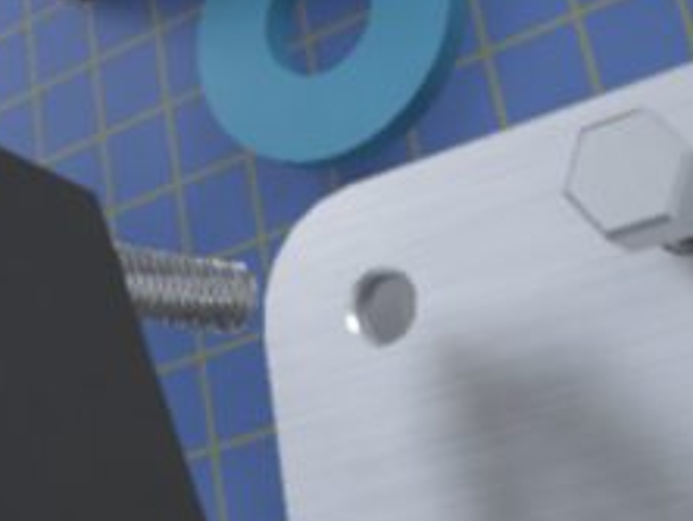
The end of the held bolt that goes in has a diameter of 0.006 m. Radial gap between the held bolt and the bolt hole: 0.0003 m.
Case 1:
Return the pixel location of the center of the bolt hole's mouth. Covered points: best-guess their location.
[381, 306]

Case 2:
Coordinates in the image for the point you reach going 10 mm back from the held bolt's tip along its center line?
[141, 284]

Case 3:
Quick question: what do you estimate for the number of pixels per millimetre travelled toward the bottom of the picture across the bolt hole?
10.8

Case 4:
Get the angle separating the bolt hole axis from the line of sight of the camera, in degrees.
32

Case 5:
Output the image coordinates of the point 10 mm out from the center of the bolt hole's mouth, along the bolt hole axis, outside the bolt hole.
[323, 287]

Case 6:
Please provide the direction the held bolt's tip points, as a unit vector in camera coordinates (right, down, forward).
[0.75, 0.22, 0.62]

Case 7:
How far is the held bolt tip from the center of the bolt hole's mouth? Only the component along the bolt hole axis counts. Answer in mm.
18.9 mm

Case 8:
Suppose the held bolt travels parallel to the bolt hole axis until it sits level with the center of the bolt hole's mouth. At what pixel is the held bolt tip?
[355, 332]

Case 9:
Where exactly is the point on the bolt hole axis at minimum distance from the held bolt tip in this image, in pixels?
[265, 269]

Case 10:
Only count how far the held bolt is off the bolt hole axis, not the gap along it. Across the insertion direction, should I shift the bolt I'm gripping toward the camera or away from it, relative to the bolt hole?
I should shift it toward the camera.

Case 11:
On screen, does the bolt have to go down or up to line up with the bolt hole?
Up

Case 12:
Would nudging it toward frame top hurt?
No

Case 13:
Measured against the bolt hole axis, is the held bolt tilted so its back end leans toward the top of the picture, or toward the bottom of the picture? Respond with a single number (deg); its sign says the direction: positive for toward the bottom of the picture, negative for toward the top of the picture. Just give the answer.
+6

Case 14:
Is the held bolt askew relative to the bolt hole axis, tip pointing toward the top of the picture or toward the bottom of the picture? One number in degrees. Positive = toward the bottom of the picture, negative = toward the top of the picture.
-6

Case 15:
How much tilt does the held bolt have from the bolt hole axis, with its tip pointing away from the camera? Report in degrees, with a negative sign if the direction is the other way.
-12

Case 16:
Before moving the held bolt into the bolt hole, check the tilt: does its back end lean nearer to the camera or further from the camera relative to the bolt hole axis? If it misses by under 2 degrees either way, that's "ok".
Further

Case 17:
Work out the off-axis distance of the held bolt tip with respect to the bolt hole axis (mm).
3.6
